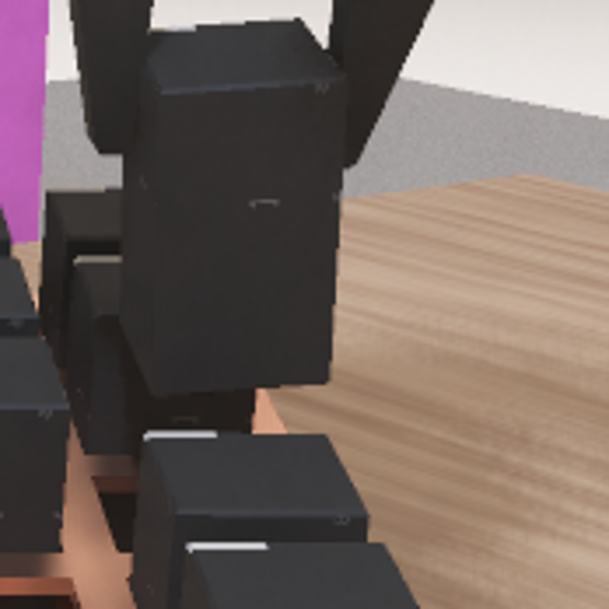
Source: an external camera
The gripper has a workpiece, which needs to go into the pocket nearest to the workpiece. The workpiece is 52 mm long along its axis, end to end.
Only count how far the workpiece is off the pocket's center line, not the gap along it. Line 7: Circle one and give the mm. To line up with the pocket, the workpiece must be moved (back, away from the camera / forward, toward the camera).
Forward, toward the camera, 6.8 mm
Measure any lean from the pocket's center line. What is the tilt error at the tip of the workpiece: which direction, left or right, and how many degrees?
Right, 3°
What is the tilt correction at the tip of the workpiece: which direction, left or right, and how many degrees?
Left, 3°
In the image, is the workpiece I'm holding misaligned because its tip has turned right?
Yes
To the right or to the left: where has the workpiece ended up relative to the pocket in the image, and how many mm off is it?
To the right, 2.1 mm
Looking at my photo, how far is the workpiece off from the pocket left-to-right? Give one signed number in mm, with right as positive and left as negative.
+2.1 mm
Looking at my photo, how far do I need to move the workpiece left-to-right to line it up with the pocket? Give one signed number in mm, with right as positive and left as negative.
-2.1 mm
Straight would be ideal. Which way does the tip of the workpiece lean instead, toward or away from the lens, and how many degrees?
Away from the lens, 4°
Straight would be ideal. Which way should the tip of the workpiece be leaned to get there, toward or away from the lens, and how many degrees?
Toward the lens, 4°
